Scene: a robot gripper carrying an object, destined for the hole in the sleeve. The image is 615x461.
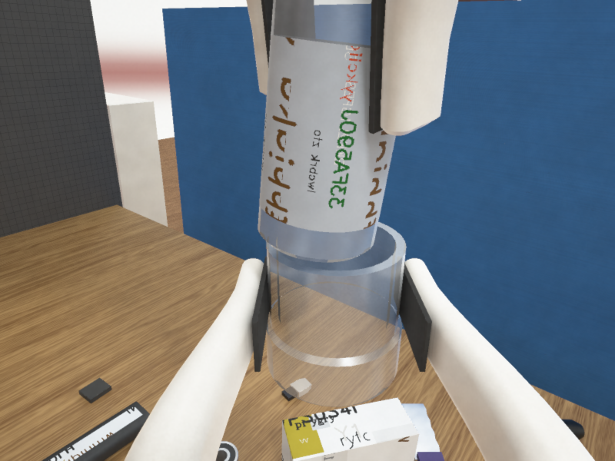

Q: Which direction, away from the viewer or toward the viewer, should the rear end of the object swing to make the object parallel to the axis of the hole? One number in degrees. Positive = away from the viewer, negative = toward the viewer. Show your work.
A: If it were straight, the object would be seen about 65° from end-on
It's seen about 64° from end-on
Its rear end leans 65 - 64 = 1° toward the viewer, so its leading end points away from the viewer
Final answer: 1

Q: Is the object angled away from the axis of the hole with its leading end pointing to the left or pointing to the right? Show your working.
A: Leading end at [315, 236]
50 mm back along its center line: [340, 53]
If it were straight, that would be at [317, 52]
The difference has a component of 23.0 px to the right
At about 4.1 px/mm, that's 23.0 / 4.1 = 5.6 mm
Its rear end leans asin(5.6 / 50) = 6° that way, so its leading end points to the left
Final answer: Left

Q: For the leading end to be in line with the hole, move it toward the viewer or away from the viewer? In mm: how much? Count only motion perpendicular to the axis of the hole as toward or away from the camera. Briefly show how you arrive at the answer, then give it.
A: Leading end at [315, 236], hole at [335, 240]
Gap along the axis ≈ 3.8 mm
Pushed straight in, it lands at [315, 248]
Its miss has a component of 7.8 px toward the viewer
Scale that way ≈ 1.47 px/mm
Offset = 7.8 / 1.47 = 5.3 mm
Final answer: Away, 5.3 mm

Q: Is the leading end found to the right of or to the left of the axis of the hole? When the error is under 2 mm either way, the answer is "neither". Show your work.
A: Leading end at [315, 236], hole at [335, 240]
Gap along the axis ≈ 3.8 mm
Pushed straight in, it lands at [315, 248]
Its miss has a component of 20.0 px to the left
Scale that way ≈ 3.3 px/mm
Offset = 20.0 / 3.3 = 6.1 mm
Final answer: Left

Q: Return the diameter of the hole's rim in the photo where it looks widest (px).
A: 120 px

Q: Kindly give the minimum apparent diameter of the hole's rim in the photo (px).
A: 53 px

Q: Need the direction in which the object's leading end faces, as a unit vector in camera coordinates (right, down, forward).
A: [-0.11, 0.90, 0.43]

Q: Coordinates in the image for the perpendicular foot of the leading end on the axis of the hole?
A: [335, 229]
